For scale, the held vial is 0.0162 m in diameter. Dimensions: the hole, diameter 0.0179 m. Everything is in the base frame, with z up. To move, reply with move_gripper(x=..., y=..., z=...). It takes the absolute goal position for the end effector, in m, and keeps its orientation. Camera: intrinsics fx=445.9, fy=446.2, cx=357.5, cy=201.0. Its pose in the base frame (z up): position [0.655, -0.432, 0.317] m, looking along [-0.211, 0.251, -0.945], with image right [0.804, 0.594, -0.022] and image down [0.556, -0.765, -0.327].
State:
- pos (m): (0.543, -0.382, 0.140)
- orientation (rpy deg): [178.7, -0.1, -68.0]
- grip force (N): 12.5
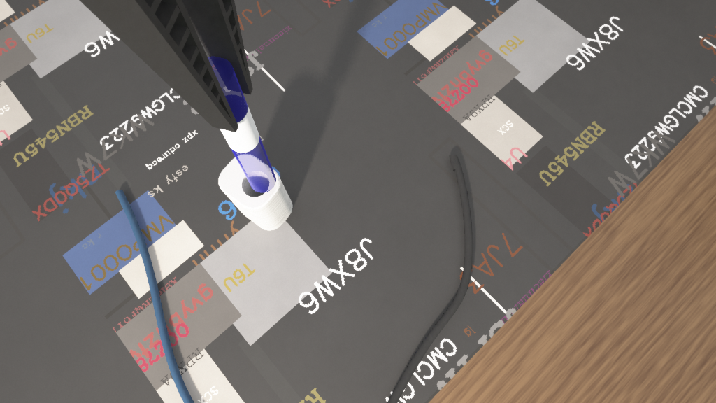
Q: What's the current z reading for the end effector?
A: 0.140
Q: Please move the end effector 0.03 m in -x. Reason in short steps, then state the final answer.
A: Now at (0.543, -0.382, 0.140)
Move by (-0.030, 0.000, 0.000)
x: 0.543 - 0.030 = 0.513
y: -0.382 + 0.000 = -0.382
z: 0.140 + 0.000 = 0.140
So: move_gripper(x=0.513, y=-0.382, z=0.140)
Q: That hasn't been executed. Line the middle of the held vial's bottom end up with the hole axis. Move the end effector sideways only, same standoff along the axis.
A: move_gripper(x=0.536, y=-0.385, z=0.140)
